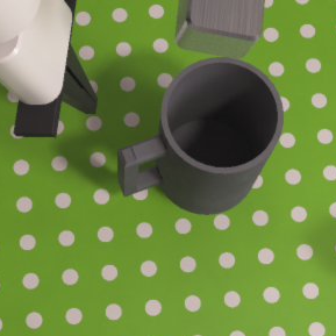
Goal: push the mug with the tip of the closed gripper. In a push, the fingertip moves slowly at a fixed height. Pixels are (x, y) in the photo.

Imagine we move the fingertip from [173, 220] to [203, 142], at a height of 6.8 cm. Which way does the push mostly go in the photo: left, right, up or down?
up

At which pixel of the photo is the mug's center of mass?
[202, 148]

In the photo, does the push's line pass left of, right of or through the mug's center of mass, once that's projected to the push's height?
Through it

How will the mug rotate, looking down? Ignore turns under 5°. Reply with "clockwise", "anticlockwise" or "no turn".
no turn
